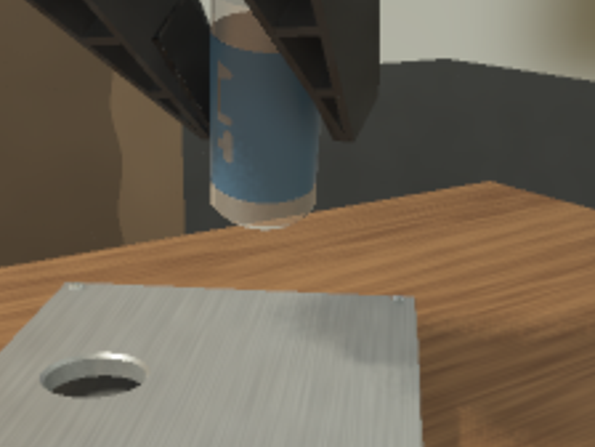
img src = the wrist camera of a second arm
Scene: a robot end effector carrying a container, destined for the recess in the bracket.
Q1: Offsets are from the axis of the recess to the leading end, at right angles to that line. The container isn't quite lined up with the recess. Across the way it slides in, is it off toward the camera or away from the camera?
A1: toward
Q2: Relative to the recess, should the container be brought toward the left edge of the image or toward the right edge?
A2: It should be brought toward the left edge.
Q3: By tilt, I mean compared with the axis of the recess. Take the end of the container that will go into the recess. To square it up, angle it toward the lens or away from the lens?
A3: Toward the lens
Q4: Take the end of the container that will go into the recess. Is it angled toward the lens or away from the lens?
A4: Away from the lens
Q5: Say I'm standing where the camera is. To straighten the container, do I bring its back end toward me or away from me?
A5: Away
